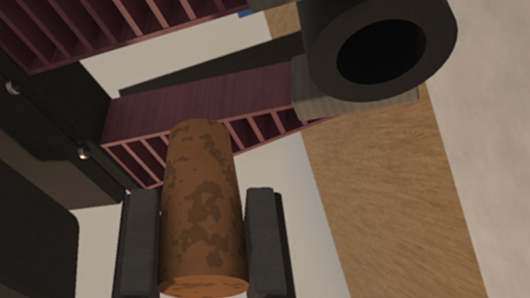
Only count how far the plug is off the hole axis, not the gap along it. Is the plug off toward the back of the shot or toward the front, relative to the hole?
Toward the back
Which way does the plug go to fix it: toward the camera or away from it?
Toward the camera, 6.6 mm.
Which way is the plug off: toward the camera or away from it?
Away from the camera, 6.6 mm.
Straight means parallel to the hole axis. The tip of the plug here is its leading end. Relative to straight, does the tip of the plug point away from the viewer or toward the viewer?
toward
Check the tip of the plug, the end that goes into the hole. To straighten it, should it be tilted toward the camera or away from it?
Away from it
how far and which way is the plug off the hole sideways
43.6 mm left
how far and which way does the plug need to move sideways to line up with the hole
43.6 mm right
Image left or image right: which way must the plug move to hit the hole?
Image right
